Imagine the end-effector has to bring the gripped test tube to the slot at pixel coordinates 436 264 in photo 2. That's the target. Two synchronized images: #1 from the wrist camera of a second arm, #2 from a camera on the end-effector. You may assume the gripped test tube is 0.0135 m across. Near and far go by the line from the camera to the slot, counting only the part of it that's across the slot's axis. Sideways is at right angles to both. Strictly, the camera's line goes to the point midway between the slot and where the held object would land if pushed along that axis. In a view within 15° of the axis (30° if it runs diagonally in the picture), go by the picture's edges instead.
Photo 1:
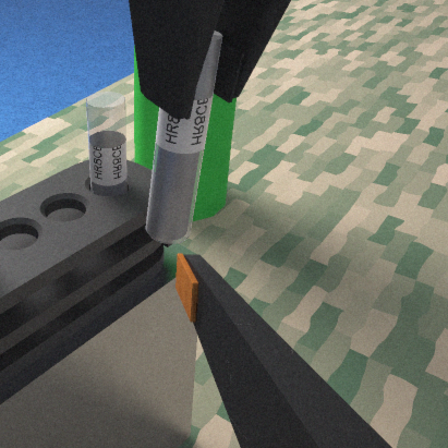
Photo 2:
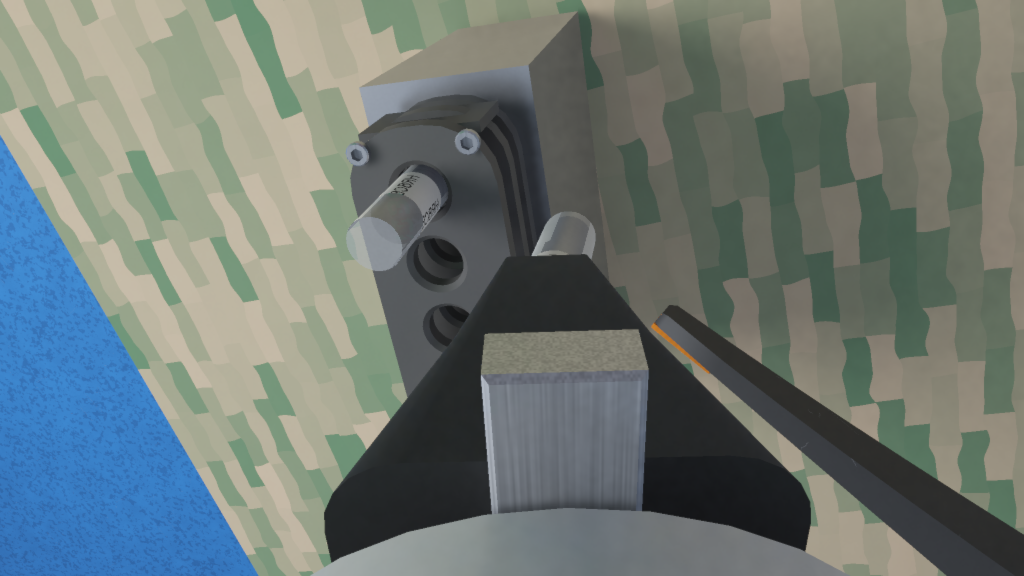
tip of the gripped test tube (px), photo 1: [167, 232]
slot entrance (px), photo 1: [64, 206]
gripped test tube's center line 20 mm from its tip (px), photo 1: [175, 175]
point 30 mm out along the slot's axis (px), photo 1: [58, 130]
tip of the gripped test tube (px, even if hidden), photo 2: [569, 235]
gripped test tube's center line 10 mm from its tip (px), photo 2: [565, 248]
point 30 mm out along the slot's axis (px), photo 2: [401, 317]
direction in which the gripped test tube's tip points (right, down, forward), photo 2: [0.18, -0.38, 0.91]
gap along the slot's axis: 5.3 mm
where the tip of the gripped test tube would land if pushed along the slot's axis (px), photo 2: [572, 227]
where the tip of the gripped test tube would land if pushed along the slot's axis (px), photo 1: [167, 246]
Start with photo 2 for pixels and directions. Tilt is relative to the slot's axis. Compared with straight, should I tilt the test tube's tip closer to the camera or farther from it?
Closer to the camera.
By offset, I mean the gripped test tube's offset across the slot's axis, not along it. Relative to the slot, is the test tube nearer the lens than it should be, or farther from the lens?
Nearer
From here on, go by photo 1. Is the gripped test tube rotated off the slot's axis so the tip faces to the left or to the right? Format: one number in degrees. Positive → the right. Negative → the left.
-5
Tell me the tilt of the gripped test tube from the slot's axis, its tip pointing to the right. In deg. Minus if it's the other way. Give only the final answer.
-5
